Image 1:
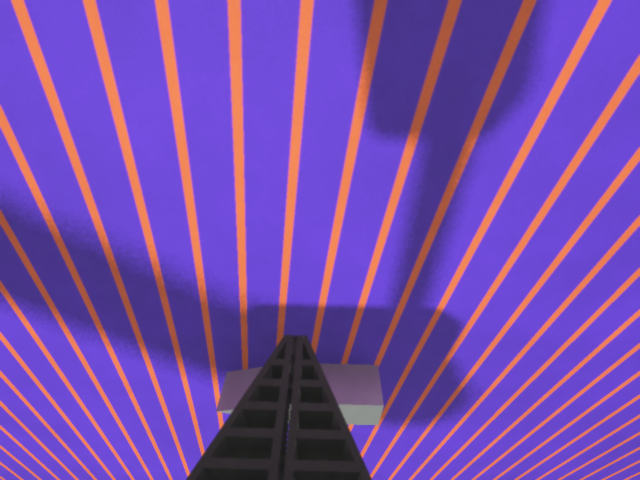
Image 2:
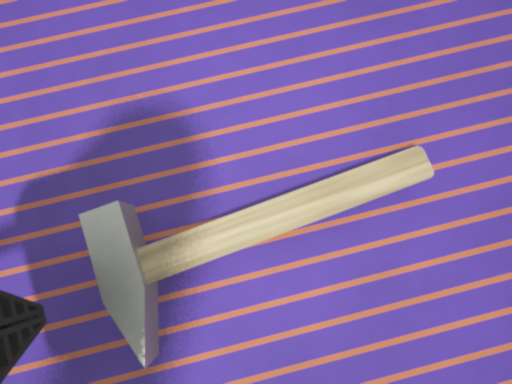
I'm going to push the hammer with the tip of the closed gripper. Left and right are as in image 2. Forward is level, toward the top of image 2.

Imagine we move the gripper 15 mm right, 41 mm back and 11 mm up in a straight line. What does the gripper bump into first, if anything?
Nothing
